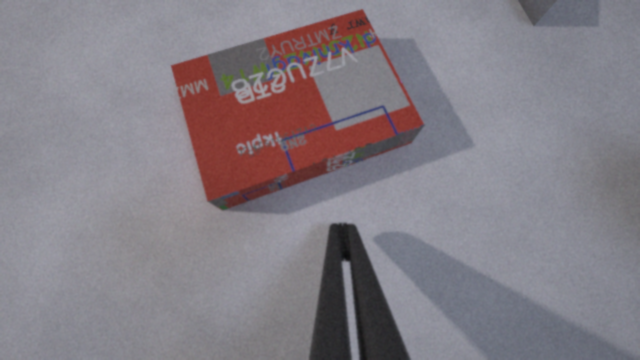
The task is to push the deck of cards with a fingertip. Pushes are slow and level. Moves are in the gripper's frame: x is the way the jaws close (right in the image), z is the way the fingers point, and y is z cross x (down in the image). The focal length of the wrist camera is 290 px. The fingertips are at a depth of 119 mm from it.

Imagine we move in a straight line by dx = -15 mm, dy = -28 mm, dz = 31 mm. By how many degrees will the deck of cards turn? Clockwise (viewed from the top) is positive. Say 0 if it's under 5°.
0

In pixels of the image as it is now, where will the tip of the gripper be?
[308, 134]

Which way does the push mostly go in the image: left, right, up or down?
up

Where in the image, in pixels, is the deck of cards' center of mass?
[295, 105]

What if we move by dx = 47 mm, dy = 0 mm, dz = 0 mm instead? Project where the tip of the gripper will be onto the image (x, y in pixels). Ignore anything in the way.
[456, 228]

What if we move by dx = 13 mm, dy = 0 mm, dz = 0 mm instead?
[373, 227]

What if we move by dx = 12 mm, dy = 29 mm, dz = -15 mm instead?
[368, 304]
